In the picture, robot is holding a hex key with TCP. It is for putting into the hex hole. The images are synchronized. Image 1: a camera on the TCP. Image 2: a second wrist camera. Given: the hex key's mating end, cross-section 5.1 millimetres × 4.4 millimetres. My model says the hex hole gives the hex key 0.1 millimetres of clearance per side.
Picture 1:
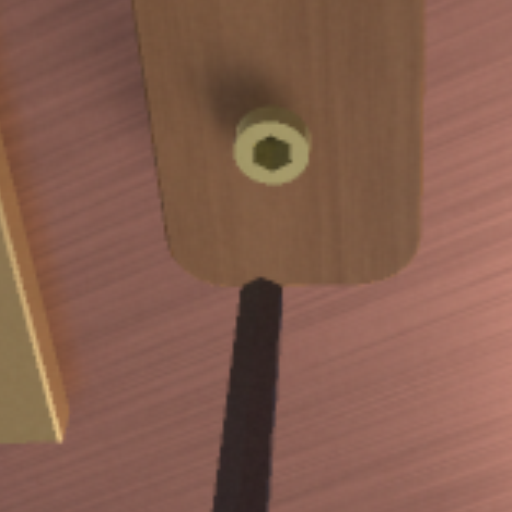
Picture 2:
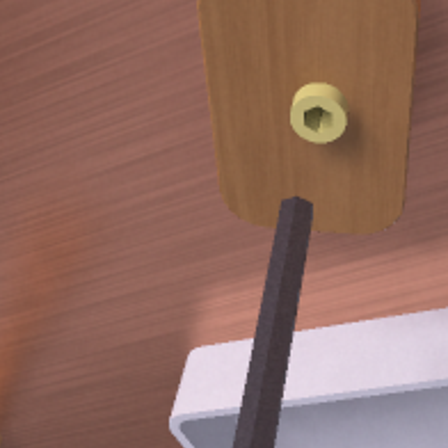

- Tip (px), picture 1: (262, 295)
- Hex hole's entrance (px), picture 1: (271, 153)
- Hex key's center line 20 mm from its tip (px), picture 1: (251, 403)
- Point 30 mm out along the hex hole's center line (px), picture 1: (259, 312)
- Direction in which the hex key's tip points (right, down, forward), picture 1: [-0.08, -0.50, 0.86]
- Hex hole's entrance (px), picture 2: (317, 119)
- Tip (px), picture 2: (297, 206)
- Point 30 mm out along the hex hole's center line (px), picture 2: (292, 246)
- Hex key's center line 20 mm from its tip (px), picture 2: (276, 325)
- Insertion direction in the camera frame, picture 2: [0.08, -0.72, 0.69]
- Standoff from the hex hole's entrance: 24 mm
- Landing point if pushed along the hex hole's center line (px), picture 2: (318, 107)
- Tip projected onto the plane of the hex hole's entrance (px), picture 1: (271, 169)

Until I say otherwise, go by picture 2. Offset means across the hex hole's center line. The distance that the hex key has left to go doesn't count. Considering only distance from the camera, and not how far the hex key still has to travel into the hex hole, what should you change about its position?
Move it farther from the camera

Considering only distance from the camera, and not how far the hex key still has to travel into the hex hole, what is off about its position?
It is too close to the camera

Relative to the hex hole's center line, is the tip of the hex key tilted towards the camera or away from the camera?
Towards

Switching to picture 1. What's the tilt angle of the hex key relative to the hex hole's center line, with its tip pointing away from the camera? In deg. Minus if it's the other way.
9
